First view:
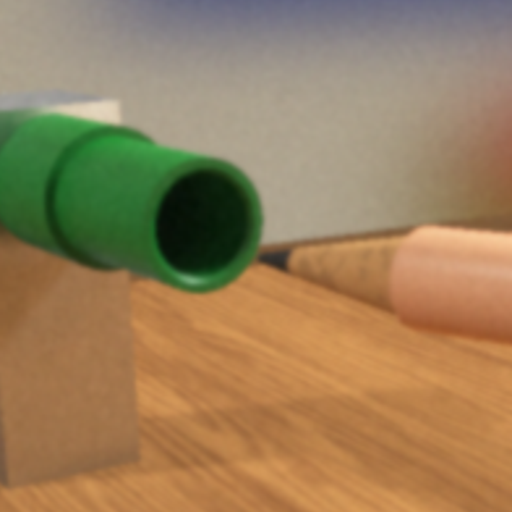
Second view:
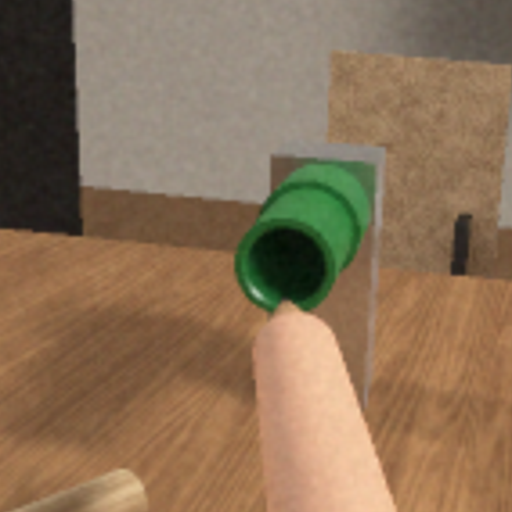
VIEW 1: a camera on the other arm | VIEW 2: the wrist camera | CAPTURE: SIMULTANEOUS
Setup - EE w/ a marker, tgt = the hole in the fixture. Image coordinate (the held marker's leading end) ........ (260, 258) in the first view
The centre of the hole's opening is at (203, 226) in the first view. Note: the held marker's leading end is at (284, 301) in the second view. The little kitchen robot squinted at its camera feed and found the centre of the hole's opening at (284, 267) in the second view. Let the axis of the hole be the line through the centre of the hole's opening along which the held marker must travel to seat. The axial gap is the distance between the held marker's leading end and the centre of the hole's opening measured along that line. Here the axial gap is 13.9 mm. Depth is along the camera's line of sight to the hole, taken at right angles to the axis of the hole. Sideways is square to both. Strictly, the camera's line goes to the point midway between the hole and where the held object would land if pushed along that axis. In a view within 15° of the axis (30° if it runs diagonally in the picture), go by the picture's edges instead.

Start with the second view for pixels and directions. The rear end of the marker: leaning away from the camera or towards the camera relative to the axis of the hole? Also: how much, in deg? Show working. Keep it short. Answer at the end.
Leading end at (284, 301)
50 mm back along its center line: (302, 383)
If it were straight, that would be at (231, 390)
The difference has a component of 39.3 px towards the camera
At about 5.73 px/mm, that's 39.3 / 5.73 = 6.9 mm
Its rear end leans asin(6.9 / 50) = 8° that way, so its leading end points away from the camera
So: Towards, 8 degrees
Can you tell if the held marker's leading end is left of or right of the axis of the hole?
Right
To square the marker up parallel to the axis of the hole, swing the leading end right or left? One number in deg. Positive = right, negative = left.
10
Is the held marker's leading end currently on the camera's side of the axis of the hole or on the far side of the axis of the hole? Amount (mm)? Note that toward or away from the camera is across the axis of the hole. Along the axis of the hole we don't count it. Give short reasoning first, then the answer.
The second view: leading end at (284, 301), hole at (284, 267)
The first view: leading end at (260, 258), hole at (203, 226)
Let g be the gap along the axis, d the offset away from the second view's camera, and s the offset to the right in the second view
s ≈ 3.6 mm
In the second view it looks 5.9 mm out along the axis: 0.31 g + 0.95 d - 0.02 s = 5.9
In the first view it looks 9.7 mm out along the axis: 0.49 g - 0.11 d + 0.86 s = 9.7
Solving: g = 13.9 mm, d = 1.8 mm
So: Far side, 1.8 mm
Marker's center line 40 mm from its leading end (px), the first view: (456, 283)
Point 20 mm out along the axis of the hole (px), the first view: (266, 244)
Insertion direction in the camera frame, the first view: [-0.54, -0.21, 0.82]
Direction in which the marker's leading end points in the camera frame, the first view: [-0.71, -0.13, 0.69]
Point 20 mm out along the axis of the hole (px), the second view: (268, 293)
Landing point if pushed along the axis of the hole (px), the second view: (294, 283)
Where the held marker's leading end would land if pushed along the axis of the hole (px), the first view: (217, 244)
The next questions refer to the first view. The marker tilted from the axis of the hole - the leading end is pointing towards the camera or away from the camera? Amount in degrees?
Towards, 11 degrees
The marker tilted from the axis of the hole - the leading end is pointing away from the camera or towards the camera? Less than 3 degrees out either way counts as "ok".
Towards
